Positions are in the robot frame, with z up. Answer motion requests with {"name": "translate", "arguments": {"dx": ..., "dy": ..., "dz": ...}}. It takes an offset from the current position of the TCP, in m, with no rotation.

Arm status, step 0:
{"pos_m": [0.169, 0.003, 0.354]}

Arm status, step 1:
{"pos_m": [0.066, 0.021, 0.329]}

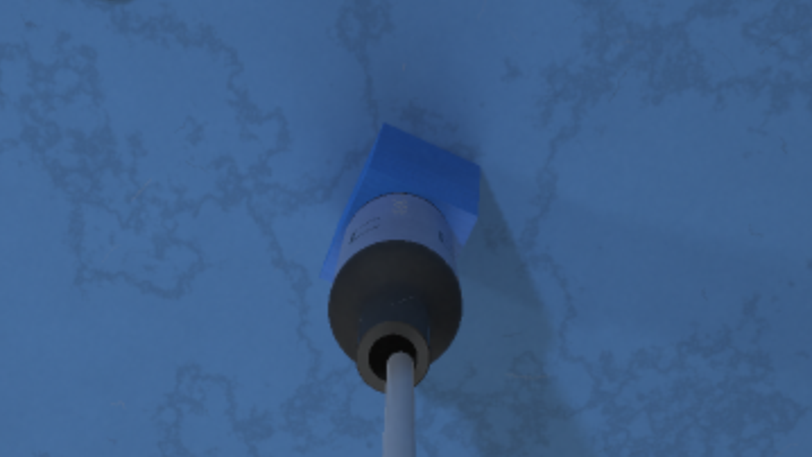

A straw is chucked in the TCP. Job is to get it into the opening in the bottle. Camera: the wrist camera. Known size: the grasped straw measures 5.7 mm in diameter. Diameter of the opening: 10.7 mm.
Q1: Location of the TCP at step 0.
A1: [0.169, 0.003, 0.354]

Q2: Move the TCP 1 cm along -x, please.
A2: {"name": "translate", "arguments": {"dx": -0.010, "dy": 0.000, "dz": 0.000}}
